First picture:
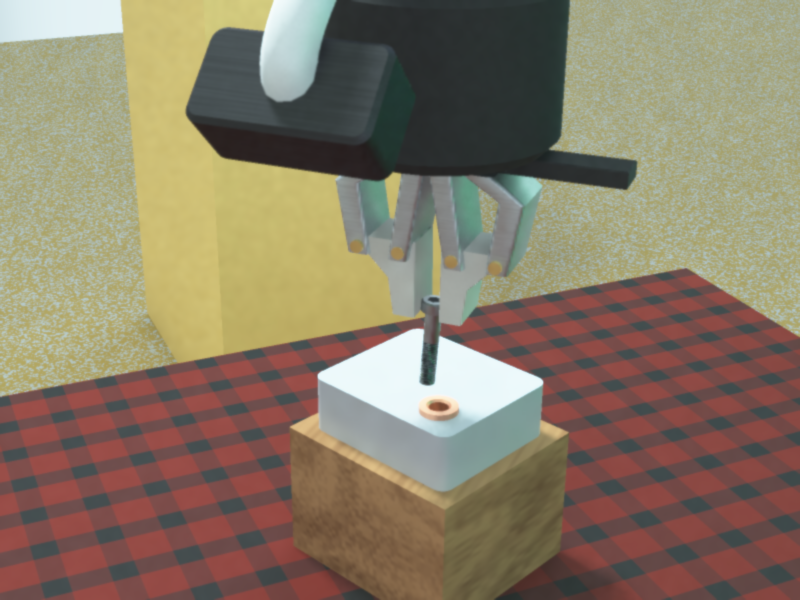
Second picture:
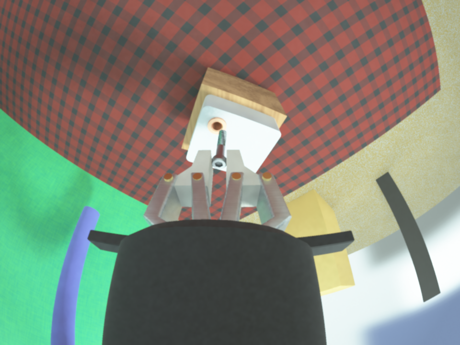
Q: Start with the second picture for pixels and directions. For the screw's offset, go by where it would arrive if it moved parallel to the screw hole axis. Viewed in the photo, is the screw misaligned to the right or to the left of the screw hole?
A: Right

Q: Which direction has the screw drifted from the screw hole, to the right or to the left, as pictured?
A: It has drifted to the right.

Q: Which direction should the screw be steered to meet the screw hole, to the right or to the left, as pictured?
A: It should be steered to the left.

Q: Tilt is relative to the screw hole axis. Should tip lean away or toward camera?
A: away

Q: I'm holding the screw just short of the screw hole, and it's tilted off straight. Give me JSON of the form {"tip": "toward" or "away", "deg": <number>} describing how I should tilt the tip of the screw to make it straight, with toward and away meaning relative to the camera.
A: {"tip": "away", "deg": 3}

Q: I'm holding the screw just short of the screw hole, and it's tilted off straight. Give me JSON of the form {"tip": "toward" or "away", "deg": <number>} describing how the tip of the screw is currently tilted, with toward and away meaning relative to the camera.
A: {"tip": "toward", "deg": 3}

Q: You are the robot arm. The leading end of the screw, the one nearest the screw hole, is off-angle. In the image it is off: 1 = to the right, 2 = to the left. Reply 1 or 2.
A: 1

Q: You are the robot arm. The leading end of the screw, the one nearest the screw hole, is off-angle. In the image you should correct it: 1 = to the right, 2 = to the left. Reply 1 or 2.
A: 2
